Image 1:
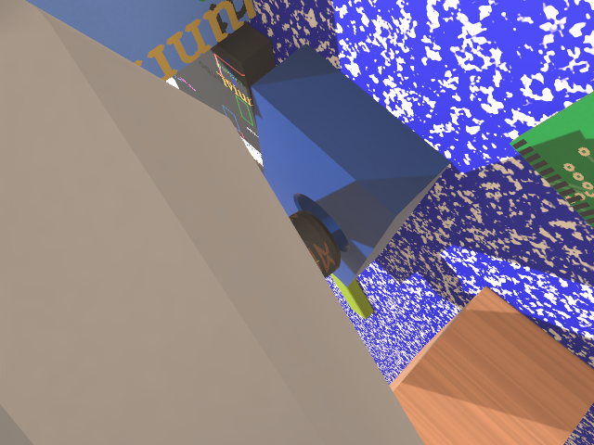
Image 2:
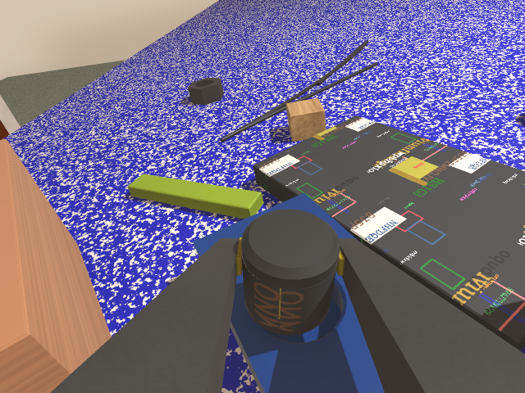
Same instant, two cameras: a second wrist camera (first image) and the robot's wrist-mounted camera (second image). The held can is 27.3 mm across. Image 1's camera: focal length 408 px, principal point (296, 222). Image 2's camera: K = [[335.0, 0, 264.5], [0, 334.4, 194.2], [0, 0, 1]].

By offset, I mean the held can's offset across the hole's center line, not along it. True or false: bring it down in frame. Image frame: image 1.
False

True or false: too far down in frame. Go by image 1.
True

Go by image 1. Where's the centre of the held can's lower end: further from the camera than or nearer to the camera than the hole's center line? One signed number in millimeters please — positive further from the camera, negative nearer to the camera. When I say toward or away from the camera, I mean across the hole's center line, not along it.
-1

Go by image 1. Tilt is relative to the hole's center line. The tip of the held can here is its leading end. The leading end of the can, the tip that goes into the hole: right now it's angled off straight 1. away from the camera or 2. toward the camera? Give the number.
1

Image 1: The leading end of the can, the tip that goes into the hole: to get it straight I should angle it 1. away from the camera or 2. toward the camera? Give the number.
2

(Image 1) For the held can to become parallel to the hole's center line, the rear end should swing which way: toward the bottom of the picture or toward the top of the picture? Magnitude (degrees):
Down, 8.5 degrees

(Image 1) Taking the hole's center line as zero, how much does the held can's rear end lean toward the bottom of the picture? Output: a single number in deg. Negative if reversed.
-8.5

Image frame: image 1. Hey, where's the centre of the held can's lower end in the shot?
(321, 237)

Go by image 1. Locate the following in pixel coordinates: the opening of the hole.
(320, 223)

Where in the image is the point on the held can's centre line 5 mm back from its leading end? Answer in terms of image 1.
(311, 244)

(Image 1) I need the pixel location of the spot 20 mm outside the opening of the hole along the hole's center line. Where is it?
(284, 257)

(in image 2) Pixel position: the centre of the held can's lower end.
(286, 299)

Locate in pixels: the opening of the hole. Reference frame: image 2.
(299, 300)

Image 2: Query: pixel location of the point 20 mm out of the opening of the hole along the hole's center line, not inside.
(292, 259)

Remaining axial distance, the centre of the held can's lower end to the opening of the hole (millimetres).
4 mm

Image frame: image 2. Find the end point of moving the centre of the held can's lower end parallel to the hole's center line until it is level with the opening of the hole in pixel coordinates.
(288, 307)

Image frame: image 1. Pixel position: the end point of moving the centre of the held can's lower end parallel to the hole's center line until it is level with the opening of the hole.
(328, 230)

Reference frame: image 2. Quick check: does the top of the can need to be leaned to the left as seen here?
Yes.

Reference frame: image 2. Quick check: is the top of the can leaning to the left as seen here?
No.
